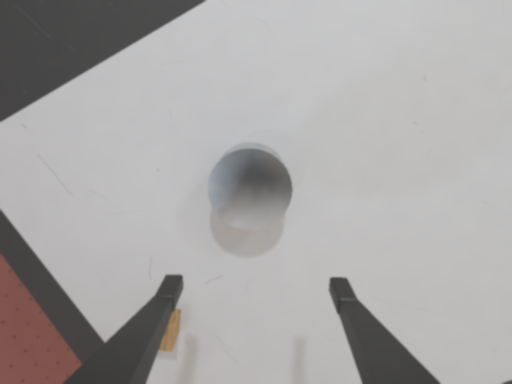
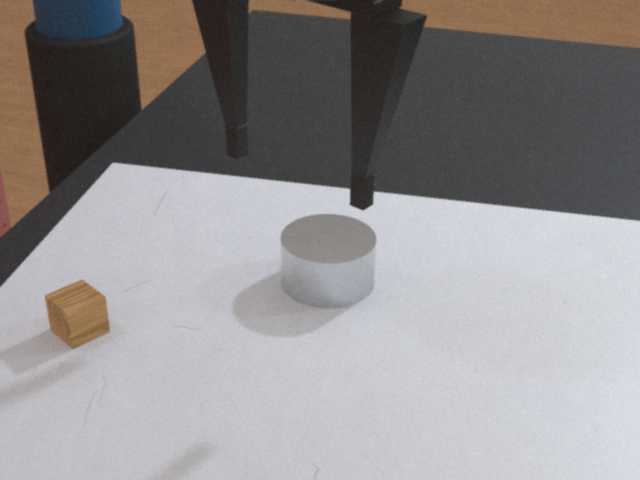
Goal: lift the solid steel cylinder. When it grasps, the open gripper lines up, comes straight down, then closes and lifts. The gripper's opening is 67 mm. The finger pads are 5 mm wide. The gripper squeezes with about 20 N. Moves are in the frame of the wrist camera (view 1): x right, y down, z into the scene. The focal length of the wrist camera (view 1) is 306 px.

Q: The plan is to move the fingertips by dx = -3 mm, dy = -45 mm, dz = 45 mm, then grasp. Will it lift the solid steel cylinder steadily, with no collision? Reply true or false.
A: true
